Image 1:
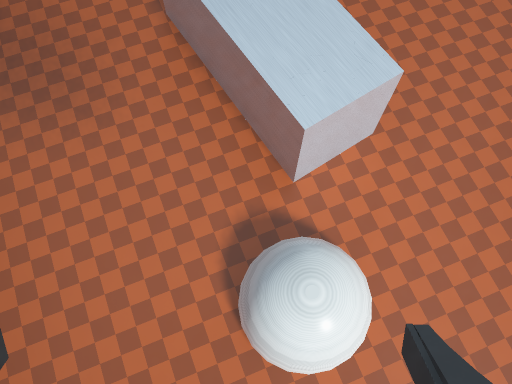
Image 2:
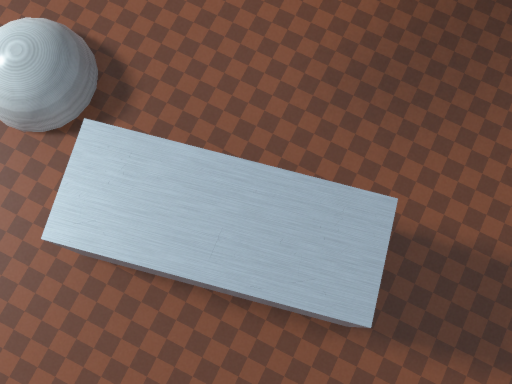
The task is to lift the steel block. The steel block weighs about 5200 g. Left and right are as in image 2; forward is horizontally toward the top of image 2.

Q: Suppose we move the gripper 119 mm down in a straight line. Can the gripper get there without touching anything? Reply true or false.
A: true
